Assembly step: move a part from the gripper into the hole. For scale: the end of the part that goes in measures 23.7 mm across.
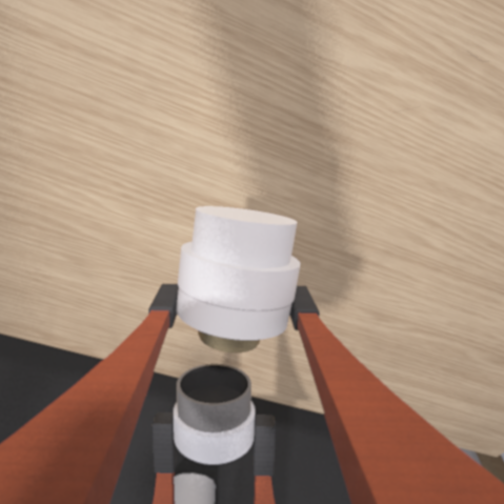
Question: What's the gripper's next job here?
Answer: Swing the part's rear end 7° left, pivoting on its tip. Shift the part 5.4 mm left and 2.2 mm away from the camera. Then push it straight in.
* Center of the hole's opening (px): (214, 382)
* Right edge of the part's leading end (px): (257, 341)
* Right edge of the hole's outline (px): (248, 382)
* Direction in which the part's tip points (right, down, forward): [-0.13, 0.97, 0.22]
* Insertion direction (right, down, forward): [-0.01, 0.98, 0.21]
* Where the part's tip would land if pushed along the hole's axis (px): (228, 385)
